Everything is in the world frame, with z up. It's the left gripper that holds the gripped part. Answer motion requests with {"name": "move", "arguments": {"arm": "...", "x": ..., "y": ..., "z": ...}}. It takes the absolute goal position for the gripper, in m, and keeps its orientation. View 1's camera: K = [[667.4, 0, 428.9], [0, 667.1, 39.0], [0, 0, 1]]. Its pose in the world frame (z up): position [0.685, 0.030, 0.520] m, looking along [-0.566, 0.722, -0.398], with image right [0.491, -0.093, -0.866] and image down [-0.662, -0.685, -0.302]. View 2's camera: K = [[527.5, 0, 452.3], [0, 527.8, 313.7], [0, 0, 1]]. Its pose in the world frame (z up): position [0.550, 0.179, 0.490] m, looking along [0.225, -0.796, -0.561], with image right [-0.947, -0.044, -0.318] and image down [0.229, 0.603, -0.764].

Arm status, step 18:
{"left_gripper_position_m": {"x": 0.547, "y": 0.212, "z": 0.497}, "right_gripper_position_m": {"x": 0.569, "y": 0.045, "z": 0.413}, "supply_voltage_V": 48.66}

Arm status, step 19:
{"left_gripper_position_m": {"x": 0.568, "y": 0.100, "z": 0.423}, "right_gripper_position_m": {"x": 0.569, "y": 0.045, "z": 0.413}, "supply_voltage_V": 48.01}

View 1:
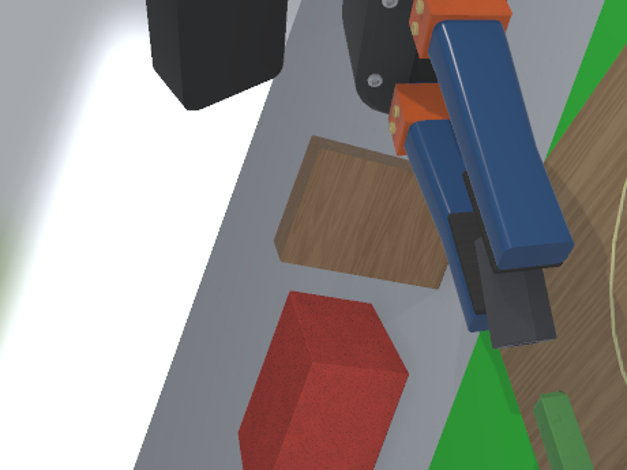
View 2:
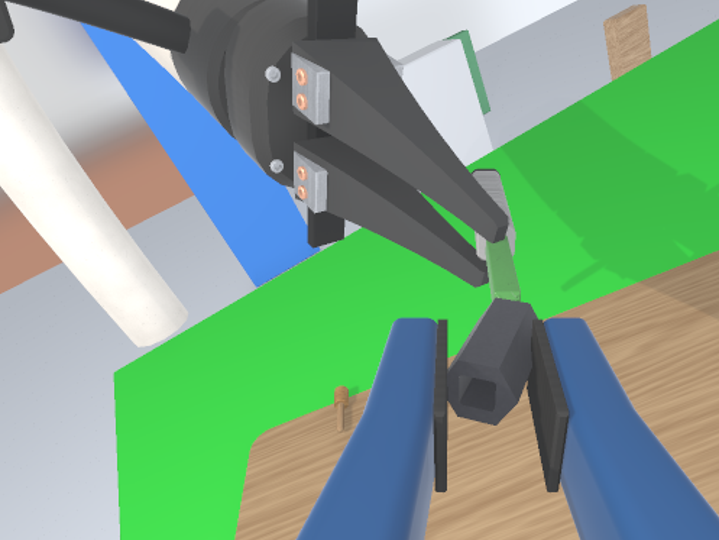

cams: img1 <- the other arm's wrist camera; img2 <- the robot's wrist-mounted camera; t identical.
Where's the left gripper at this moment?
{"x": 0.568, "y": 0.100, "z": 0.423}
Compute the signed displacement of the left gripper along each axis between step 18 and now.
{"x": 0.021, "y": -0.112, "z": -0.074}
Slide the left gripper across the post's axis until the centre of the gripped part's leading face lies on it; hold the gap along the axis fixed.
{"name": "move", "arguments": {"arm": "left", "x": 0.568, "y": 0.100, "z": 0.421}}
